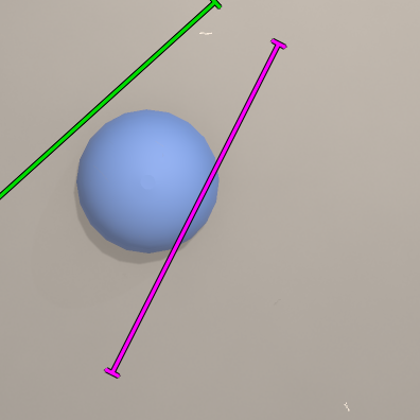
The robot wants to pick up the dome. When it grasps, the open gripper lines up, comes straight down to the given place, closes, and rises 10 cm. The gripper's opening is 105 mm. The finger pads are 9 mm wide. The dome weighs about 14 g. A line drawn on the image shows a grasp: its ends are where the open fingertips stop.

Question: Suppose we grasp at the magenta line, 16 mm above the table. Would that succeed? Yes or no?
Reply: No
